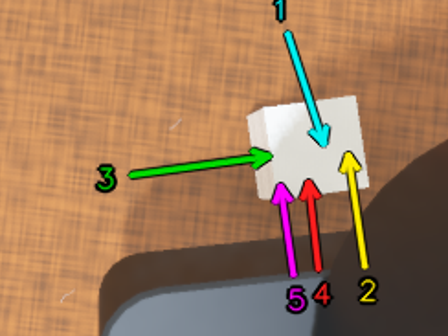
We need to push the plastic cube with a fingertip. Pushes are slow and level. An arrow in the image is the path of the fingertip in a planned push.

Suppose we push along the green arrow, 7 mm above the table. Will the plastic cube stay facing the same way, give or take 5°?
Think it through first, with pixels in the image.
The push goes from [131, 175] to [268, 156].
In the image, it goes mostly right.
The center of mass is at [304, 149]. Projected to the push's height, it's at [300, 150].
The push's line passes through the center of mass.
Pushing right, through the center of mass, slides it with almost no turn.
Answer: Yes
